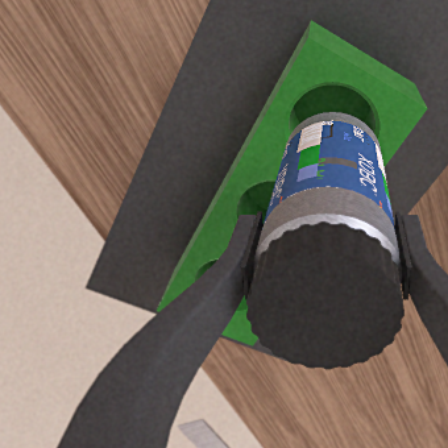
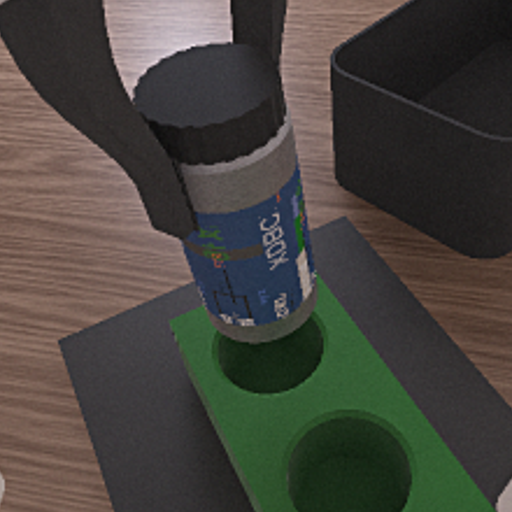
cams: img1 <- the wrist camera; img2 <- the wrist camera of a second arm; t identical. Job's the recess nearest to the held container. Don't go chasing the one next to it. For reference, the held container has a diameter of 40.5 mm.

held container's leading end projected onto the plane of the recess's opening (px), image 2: (270, 343)
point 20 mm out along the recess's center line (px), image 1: (332, 147)
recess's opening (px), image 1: (332, 128)
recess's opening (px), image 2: (270, 343)
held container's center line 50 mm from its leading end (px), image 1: (329, 221)
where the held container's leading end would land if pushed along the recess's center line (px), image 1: (332, 128)
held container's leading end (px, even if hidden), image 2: (262, 298)
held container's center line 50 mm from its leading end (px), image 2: (236, 197)
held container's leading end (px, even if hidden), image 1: (333, 155)
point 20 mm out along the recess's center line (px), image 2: (264, 313)
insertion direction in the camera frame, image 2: [0.05, 0.69, 0.72]
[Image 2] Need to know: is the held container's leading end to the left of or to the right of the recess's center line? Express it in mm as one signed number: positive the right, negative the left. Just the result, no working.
0
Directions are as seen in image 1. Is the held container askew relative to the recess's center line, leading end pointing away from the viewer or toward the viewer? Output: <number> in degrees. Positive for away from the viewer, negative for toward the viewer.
2
